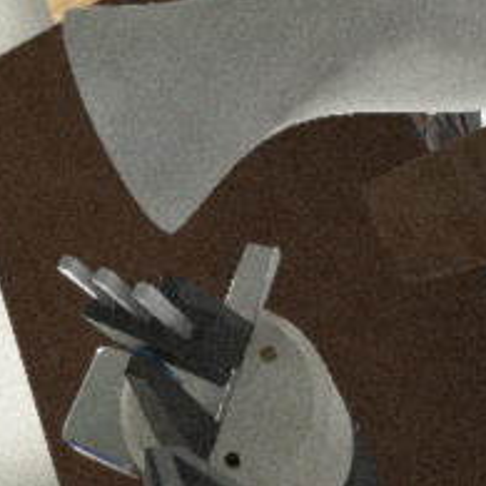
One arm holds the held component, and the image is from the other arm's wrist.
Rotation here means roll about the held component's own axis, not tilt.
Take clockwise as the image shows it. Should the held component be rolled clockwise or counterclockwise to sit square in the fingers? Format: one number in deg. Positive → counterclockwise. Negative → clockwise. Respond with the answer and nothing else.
+9
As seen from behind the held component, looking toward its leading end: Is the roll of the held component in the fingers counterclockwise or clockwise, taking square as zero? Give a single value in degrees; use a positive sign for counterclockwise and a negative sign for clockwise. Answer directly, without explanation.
+9
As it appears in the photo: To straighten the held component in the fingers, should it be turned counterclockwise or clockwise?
counterclockwise
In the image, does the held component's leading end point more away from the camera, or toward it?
toward
